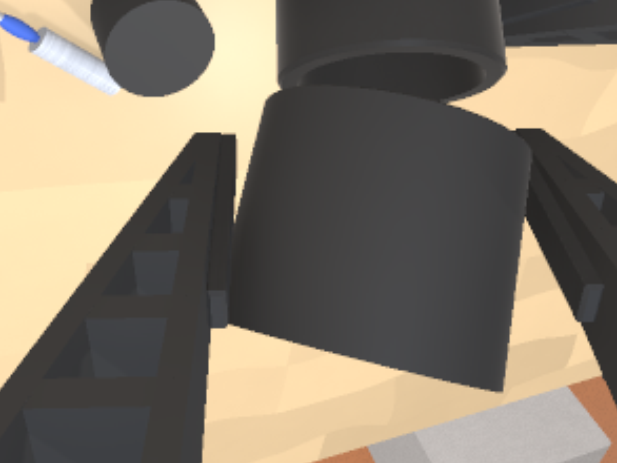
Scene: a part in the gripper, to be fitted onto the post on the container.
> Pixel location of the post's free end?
(390, 83)
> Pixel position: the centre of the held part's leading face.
(393, 132)
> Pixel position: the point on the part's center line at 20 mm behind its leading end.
(367, 267)
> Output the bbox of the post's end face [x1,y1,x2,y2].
[281, 46, 502, 111]
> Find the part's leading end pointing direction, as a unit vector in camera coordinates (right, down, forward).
[0.23, -0.92, 0.32]
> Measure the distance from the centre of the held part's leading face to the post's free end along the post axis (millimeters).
7.8 mm
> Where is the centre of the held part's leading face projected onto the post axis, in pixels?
(393, 132)
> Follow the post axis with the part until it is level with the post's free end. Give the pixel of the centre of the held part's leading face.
(390, 83)
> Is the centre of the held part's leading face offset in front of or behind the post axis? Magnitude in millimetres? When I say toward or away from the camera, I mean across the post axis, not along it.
0.0 mm
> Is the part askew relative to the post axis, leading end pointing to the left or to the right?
Right
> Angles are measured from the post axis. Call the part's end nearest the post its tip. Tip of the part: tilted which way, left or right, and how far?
14° to the right
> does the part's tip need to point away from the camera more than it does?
no
